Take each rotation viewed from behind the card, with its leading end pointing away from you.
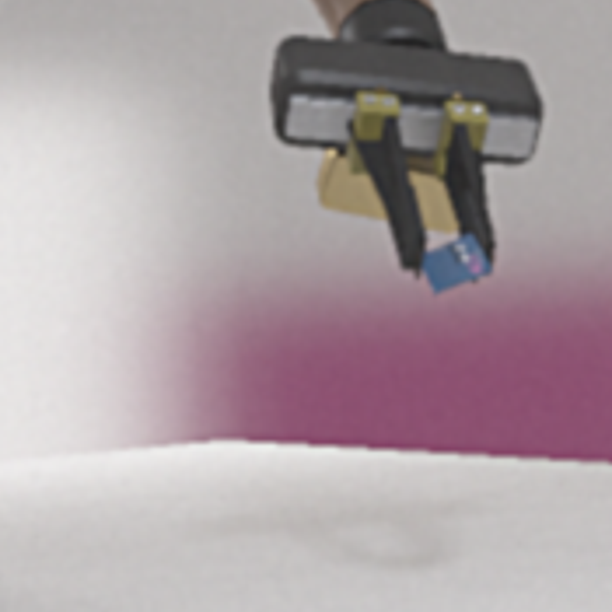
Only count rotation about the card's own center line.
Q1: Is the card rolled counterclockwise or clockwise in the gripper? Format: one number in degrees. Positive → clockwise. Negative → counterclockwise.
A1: 27
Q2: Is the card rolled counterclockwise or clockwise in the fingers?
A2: Clockwise
